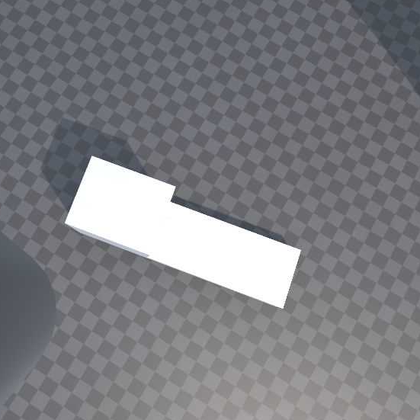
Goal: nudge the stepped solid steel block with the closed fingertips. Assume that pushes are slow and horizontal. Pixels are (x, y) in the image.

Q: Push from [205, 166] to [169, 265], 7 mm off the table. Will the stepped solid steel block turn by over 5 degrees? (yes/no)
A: yes
